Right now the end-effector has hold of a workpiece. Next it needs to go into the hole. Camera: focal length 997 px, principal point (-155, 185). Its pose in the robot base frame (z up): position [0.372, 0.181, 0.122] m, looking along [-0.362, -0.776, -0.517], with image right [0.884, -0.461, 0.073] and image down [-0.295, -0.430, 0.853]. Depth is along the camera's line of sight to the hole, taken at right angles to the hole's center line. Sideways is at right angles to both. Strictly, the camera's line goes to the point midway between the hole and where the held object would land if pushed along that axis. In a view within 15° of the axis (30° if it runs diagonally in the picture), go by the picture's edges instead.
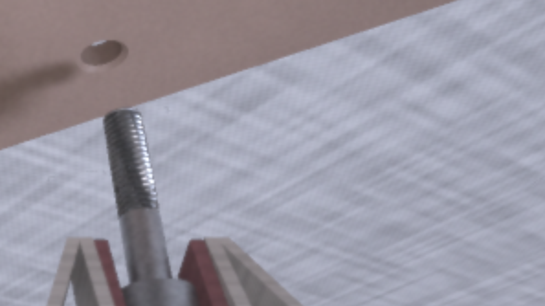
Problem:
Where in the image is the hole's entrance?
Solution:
(102, 56)
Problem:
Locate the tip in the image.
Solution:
(122, 117)
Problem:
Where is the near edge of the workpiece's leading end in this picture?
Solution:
(119, 107)
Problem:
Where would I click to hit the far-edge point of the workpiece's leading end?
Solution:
(124, 127)
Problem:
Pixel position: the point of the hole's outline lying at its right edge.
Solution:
(123, 50)
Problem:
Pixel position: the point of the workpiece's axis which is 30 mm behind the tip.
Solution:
(153, 296)
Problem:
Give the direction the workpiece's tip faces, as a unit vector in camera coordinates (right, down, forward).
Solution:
[0.00, -0.86, 0.52]
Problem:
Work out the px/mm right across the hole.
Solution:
6.6
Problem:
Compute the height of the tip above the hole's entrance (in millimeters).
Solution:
11.4 mm
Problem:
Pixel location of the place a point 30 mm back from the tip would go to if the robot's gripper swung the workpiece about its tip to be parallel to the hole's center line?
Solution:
(169, 296)
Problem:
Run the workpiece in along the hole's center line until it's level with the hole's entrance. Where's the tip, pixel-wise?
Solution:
(106, 58)
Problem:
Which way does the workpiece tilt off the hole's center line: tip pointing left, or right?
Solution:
right
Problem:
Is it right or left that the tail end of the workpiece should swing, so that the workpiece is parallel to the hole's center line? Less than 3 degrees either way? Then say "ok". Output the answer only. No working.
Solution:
right
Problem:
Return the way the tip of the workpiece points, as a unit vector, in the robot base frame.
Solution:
[0.07, -0.03, -1.00]
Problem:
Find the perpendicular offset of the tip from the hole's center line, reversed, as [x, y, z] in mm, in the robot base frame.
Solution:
[-0.5, 0.9, 0.0]
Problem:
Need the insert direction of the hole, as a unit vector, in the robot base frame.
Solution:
[0.00, 0.00, -1.00]
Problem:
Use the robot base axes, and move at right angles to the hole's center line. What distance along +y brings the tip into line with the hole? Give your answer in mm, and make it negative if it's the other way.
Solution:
0.9
